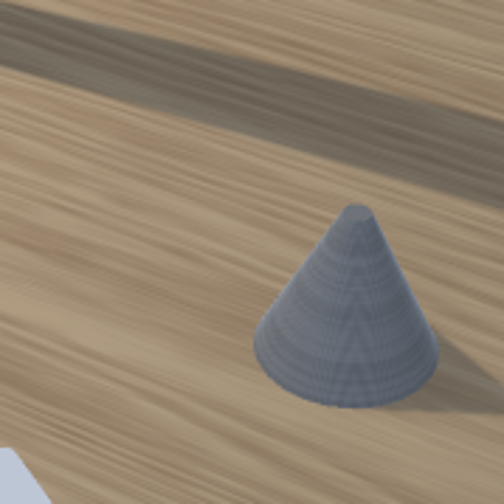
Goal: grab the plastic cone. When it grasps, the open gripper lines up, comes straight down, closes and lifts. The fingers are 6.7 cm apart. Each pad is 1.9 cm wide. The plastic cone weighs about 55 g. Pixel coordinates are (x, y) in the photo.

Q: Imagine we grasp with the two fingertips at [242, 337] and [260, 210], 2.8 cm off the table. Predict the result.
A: The fingers miss it, and close on air.
